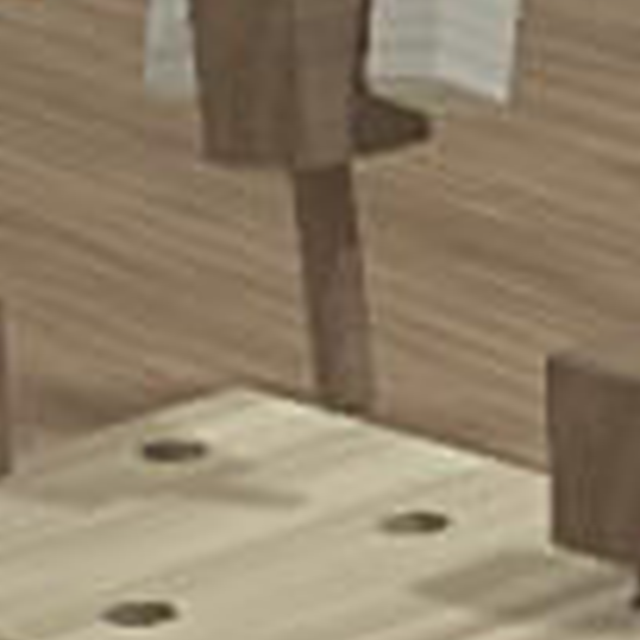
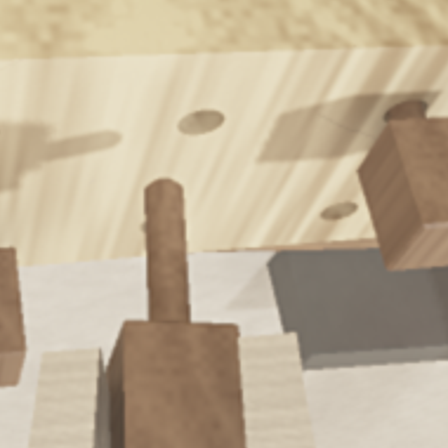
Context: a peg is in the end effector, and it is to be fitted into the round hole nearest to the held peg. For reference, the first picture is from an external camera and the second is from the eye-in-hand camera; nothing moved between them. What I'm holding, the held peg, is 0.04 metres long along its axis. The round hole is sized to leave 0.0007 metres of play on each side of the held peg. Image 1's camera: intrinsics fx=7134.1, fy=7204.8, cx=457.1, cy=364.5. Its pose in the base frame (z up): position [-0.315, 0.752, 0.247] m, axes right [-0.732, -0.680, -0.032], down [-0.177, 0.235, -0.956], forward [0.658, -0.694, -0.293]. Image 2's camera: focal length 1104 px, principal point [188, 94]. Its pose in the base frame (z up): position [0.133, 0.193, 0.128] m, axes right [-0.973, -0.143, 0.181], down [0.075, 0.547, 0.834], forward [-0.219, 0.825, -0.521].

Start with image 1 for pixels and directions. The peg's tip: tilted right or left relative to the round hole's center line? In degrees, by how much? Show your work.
Tip at [348, 410]
30 mm back along its center line: [309, 71]
If it were straight, that would be at [335, 77]
The difference has a component of 26.0 px left
At about 11.5 px/mm, that's 26.0 / 11.5 = 2.3 mm
Its back end leans asin(2.3 / 30) = 4° that way, so its tip points right
Final answer: 4° right
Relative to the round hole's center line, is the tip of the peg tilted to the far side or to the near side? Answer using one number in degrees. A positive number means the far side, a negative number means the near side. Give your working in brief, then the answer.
If it were straight, the peg would be seen about 73° from end-on
It's seen about 80° from end-on
Its back end leans 80 - 73 = 7° to the far side, so its tip points to the near side
Final answer: -7
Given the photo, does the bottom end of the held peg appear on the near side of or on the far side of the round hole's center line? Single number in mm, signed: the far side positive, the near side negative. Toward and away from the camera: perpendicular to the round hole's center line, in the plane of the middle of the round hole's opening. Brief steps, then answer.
Image 1: tip at [348, 410], round hole at [412, 523]
Image 2: tip at [163, 184], round hole at [201, 122]
Let g be the gap along the axis, d the offset away from image 1's camera, and s the offset to the right in image 1
s ≈ -5.3 mm
In image 1 it looks 10.0 mm out along the axis: 0.95 g + 0.31 d = 10.0
In image 2 it looks 7.2 mm out along the axis: 0.87 g - 0.44 d - 0.24 s = 7.2
Solving: g = 9.1 mm, d = 4.5 mm
Final answer: 4.5
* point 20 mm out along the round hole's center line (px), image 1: [404, 303]
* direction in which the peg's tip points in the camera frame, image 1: [0.11, 0.98, 0.18]
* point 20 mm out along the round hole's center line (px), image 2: [229, 251]
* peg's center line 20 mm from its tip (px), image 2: [169, 322]
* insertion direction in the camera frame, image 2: [-0.18, -0.83, 0.52]
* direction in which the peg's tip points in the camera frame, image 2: [-0.05, -0.82, 0.57]
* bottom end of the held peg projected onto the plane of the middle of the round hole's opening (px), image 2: [152, 128]
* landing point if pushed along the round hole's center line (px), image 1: [352, 509]
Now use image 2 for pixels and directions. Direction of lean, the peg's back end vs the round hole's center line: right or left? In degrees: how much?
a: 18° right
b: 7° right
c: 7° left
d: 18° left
c
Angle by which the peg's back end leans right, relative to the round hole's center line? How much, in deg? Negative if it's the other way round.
-7
